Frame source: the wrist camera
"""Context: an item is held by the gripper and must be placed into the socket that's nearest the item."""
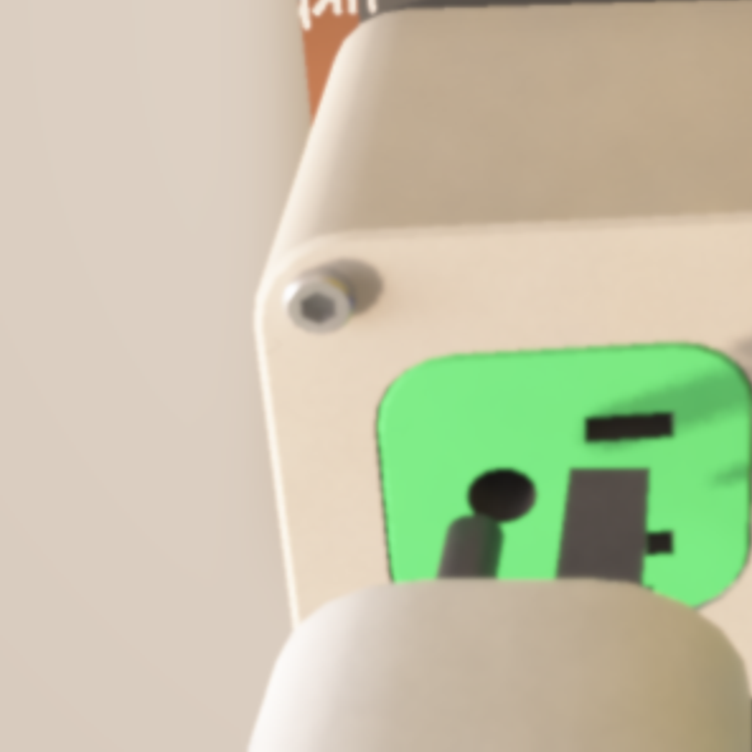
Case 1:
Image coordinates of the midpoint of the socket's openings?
[570, 491]

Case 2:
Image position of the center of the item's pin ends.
[549, 531]

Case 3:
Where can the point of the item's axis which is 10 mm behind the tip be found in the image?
[534, 634]

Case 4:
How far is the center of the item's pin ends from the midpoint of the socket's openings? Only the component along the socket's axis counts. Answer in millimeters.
7.6 mm

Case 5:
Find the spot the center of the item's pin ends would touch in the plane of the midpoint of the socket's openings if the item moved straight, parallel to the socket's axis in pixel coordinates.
[549, 467]

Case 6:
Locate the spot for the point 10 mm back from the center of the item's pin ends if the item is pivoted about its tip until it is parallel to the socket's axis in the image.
[549, 627]

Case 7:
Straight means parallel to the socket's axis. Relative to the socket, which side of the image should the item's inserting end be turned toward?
Left

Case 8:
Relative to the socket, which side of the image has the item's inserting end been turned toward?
Right

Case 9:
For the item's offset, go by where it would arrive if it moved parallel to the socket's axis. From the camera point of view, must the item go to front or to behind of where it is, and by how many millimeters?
To behind, 2.6 mm

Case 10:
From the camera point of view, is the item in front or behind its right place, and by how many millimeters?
In front, 2.6 mm

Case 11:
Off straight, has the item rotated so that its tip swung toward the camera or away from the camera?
Toward the camera

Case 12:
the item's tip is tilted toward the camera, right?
yes
